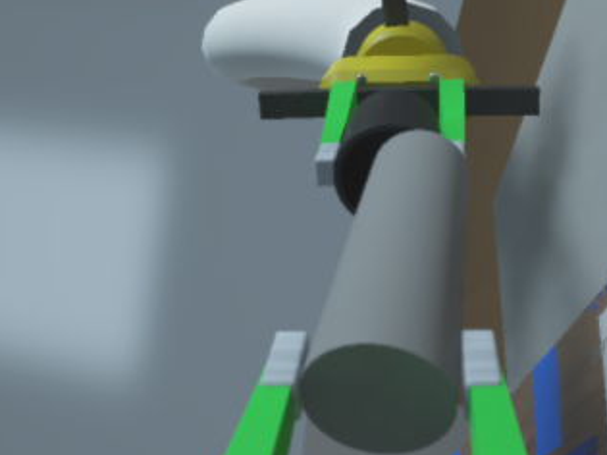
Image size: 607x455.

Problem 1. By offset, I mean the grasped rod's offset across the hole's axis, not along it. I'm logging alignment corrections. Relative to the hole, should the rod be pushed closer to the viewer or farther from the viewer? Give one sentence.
It should be pushed farther from the viewer.
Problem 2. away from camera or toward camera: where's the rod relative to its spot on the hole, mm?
toward camera, 2.4 mm
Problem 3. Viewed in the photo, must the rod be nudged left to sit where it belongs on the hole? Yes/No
Yes
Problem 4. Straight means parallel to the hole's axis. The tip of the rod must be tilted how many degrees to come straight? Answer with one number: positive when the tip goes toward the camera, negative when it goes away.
-6°
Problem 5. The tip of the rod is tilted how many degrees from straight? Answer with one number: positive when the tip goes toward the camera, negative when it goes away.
+6°
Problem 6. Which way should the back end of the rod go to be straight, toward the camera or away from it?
Toward the camera, by 6°.
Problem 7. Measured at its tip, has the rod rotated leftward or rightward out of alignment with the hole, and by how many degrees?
Rightward, 5°
